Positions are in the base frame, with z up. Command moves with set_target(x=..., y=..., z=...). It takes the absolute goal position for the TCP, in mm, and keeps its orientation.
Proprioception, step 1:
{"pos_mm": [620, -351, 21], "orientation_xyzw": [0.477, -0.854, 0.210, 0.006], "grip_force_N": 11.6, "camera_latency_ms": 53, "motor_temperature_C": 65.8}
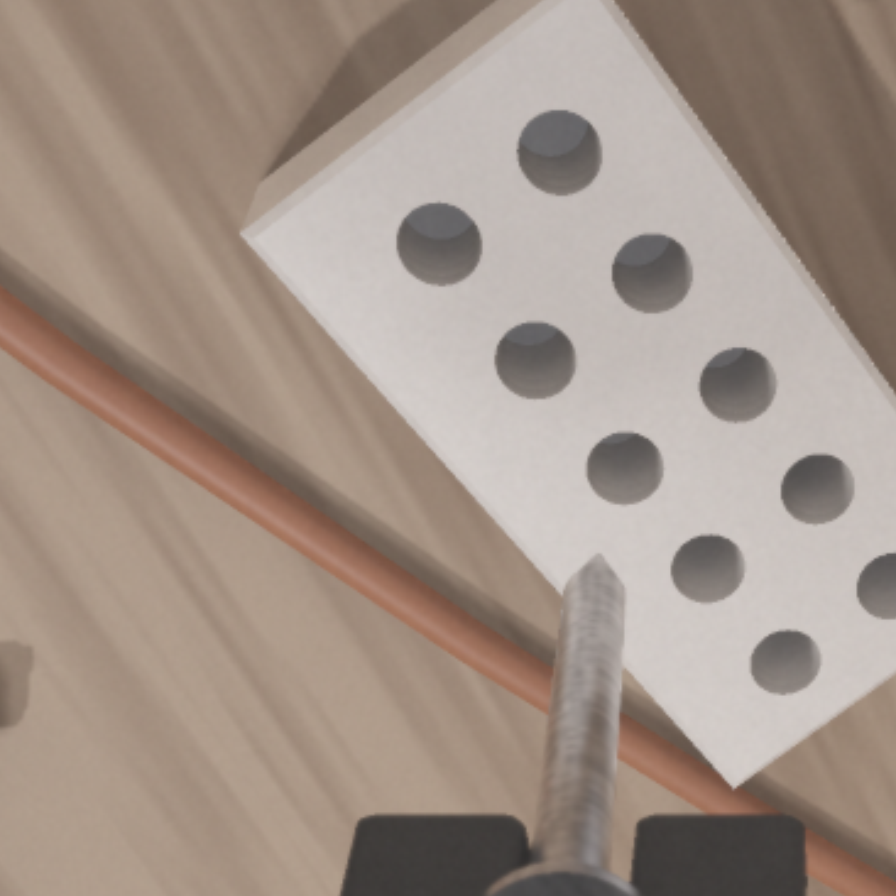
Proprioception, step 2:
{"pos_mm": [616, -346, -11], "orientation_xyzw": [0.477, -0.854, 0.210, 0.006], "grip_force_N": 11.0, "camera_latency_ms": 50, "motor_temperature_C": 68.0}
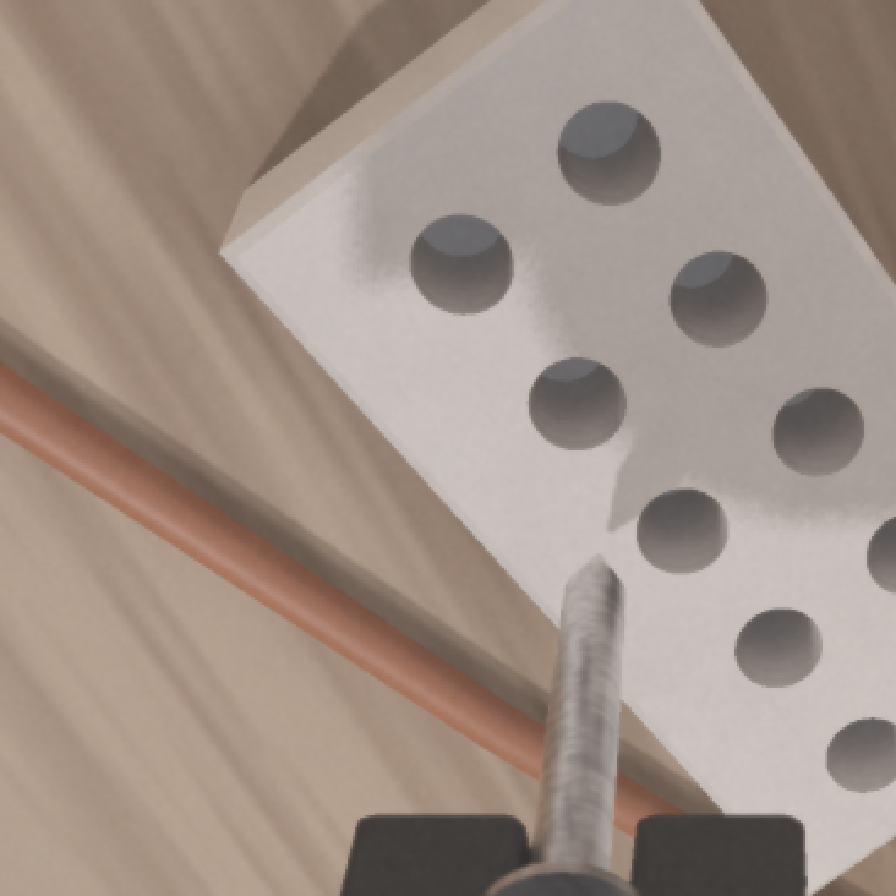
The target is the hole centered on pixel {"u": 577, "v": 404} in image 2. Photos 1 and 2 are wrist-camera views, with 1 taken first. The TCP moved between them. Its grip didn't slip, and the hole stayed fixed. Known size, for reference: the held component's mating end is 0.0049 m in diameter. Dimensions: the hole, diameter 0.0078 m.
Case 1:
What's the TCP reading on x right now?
616 mm
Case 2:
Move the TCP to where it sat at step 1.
set_target(x=620, y=-351, z=21)
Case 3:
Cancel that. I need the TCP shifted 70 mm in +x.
set_target(x=686, y=-346, z=-11)
